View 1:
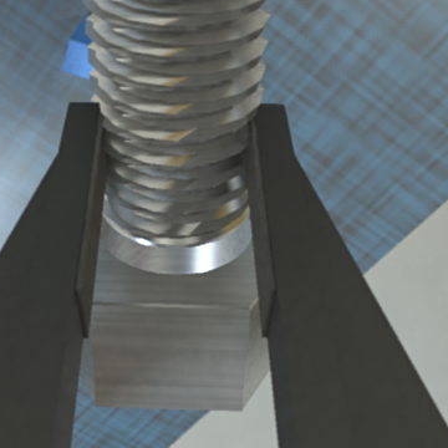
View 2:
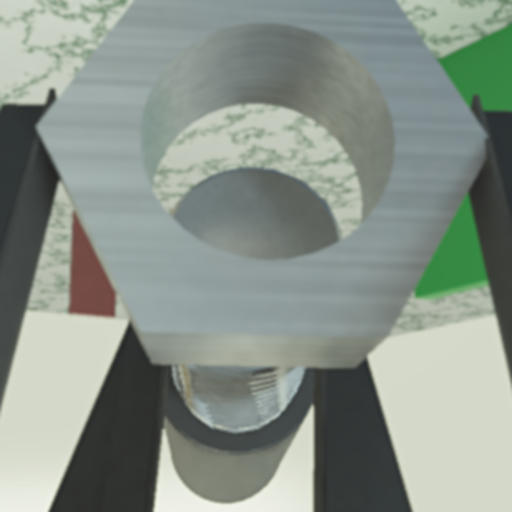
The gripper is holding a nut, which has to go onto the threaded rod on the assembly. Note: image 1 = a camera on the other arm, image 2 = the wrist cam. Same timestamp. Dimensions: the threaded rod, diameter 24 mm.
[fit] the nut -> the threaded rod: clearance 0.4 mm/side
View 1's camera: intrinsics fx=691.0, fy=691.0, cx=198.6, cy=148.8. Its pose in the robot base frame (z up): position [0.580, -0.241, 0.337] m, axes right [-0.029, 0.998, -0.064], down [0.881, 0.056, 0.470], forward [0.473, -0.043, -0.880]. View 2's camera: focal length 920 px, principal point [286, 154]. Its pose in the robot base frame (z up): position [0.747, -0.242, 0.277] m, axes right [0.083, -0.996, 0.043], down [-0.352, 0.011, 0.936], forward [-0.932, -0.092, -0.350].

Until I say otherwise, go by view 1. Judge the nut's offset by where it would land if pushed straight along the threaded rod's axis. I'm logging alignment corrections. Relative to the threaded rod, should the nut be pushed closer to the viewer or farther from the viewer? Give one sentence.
It should be pushed closer to the viewer.
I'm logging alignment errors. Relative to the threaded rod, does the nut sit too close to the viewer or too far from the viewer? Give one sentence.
It sits too far from the viewer.
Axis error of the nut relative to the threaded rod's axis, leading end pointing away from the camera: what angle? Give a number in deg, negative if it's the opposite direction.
+5
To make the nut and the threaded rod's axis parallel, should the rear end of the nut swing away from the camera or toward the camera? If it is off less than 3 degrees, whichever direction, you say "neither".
Away
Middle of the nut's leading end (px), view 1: [176, 226]
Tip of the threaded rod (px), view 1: [176, 201]
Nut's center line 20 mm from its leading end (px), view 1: [174, 319]
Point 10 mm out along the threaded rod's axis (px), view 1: [175, 250]
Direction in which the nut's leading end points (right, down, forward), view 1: [0.03, -0.88, -0.48]
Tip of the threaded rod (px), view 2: [253, 249]
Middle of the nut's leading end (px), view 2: [257, 200]
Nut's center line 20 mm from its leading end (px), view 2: [268, 137]
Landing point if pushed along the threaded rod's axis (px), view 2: [254, 224]
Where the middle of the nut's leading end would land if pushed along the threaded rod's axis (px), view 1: [176, 188]
